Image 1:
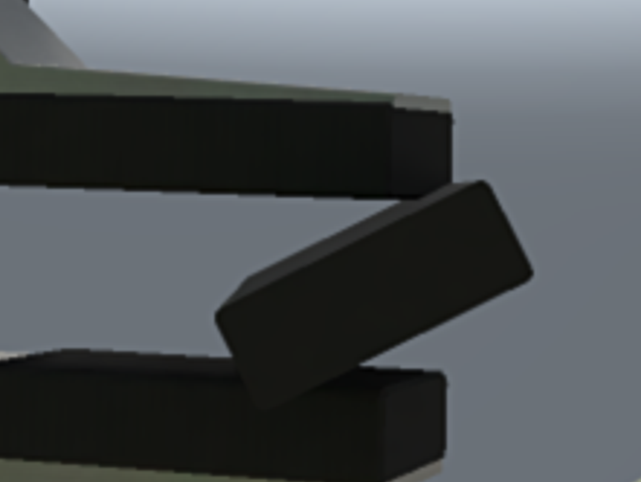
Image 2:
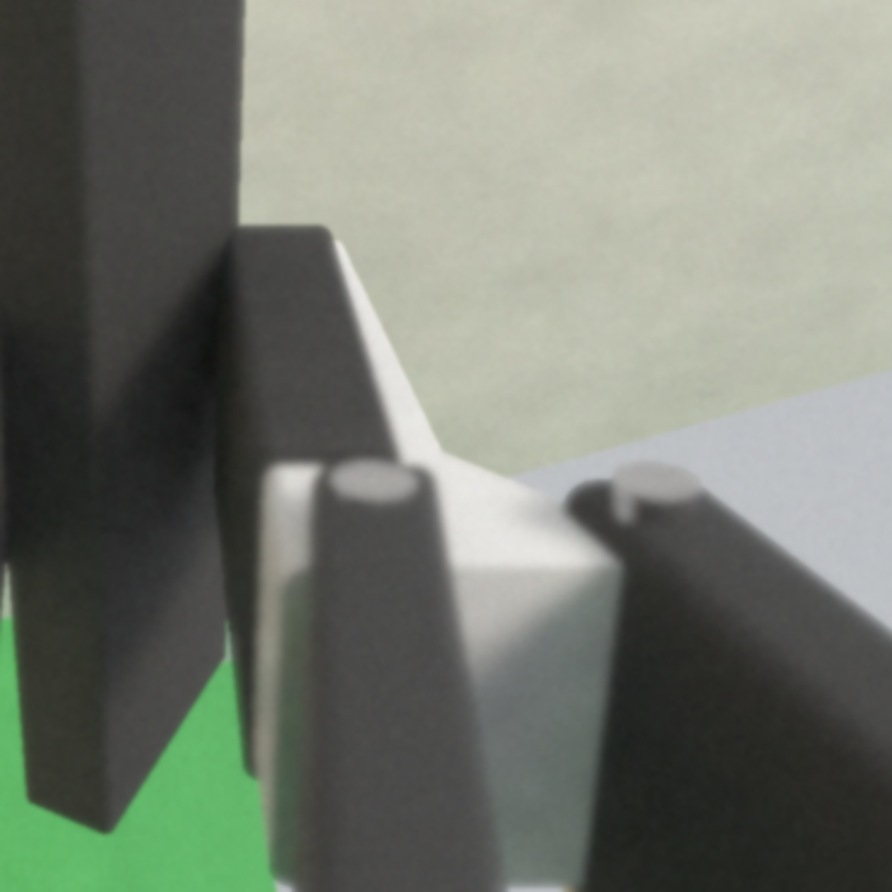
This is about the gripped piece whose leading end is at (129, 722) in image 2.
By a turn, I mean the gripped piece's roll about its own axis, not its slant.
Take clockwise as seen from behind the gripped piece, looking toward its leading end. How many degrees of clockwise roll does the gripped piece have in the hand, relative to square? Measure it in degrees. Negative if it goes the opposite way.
28
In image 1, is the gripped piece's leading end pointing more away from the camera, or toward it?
toward
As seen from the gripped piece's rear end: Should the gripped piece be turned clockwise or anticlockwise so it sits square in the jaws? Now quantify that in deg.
anticlockwise, 28°
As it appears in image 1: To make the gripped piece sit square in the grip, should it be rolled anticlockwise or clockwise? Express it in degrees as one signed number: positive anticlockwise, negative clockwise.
-28
